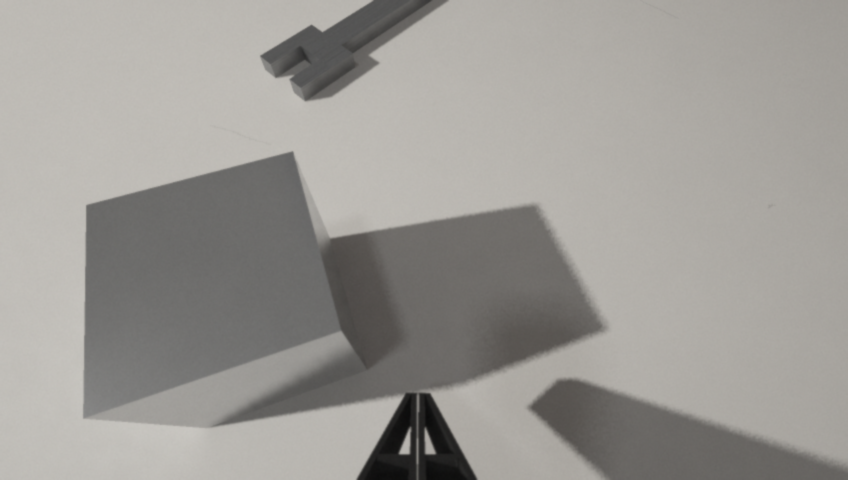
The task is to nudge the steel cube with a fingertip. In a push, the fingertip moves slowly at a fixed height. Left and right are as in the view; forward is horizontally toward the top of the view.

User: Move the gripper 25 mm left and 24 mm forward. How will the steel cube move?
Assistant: It slides, and turns counterclockwise by about 5° (seen from above).

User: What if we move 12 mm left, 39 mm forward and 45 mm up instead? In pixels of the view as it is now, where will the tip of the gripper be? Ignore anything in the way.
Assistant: [365, 201]

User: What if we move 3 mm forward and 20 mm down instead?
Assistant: [417, 403]

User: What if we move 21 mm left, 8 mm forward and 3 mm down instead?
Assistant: [345, 381]

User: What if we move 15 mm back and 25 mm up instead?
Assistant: [417, 477]

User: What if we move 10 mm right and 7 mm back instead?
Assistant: [455, 437]

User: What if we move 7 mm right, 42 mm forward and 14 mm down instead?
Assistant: [437, 283]

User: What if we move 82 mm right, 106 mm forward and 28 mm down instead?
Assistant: [599, 162]
